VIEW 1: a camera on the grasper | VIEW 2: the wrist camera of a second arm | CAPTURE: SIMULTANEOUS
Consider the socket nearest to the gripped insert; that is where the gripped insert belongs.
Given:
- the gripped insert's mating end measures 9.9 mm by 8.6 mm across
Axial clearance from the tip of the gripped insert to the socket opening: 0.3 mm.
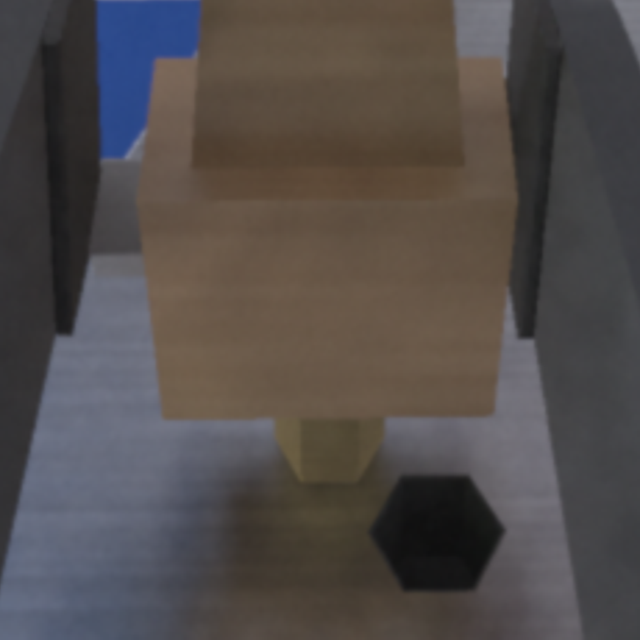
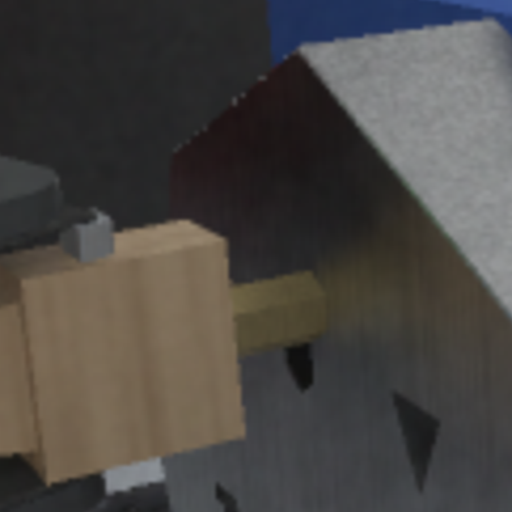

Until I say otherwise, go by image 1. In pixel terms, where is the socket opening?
(437, 531)

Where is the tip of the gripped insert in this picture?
(330, 440)

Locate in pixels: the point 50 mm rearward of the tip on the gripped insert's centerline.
(328, 43)

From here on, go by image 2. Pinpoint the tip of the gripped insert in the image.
(314, 305)

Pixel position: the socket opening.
(298, 353)

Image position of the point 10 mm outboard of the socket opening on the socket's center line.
(231, 367)

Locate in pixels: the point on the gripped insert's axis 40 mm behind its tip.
(30, 366)

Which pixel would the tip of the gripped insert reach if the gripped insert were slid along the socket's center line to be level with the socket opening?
(316, 305)

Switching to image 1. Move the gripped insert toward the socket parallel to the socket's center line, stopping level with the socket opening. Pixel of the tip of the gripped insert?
(330, 441)

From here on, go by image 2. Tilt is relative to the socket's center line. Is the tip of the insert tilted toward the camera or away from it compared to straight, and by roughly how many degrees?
Away from the camera, 1.6°

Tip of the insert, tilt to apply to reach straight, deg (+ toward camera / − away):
1.6°

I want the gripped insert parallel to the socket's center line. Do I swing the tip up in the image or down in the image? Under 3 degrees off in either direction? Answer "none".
none

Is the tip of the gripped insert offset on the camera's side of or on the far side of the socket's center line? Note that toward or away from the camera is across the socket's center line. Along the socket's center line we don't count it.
camera's side

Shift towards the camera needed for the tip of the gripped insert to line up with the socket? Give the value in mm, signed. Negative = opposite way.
-10.9

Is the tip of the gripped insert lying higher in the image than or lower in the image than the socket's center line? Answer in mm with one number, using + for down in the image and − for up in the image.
-6.1

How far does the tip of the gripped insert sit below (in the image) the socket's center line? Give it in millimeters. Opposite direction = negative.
-6.1

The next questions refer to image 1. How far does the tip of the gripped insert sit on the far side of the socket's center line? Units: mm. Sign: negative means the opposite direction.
8.1

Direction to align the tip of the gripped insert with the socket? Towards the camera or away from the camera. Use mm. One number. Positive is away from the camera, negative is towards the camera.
-8.1
